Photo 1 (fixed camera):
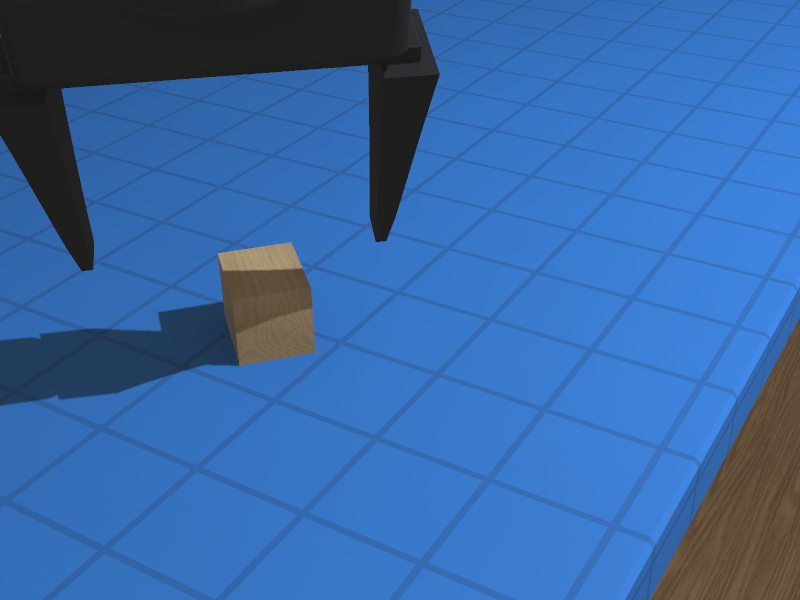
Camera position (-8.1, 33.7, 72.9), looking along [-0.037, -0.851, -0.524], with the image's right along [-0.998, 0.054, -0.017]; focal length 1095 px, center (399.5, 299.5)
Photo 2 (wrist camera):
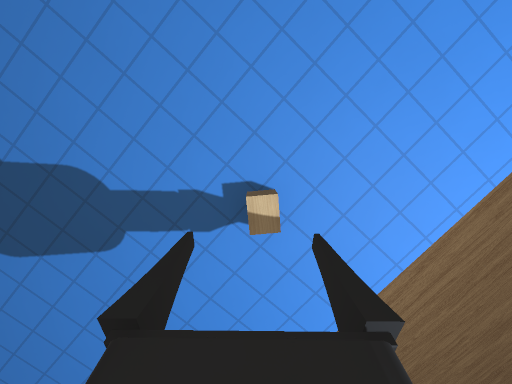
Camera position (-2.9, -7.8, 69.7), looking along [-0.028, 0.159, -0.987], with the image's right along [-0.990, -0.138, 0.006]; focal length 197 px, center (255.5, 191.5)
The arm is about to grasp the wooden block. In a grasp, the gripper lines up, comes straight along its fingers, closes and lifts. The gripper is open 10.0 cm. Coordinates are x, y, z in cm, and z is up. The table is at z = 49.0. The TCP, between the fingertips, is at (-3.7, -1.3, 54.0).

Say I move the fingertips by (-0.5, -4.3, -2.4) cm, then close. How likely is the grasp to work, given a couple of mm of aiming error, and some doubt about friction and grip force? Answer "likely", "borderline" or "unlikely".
borderline

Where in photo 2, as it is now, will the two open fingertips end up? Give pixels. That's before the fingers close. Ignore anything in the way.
(211, 185) and (319, 187)

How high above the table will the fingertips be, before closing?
2.6 cm
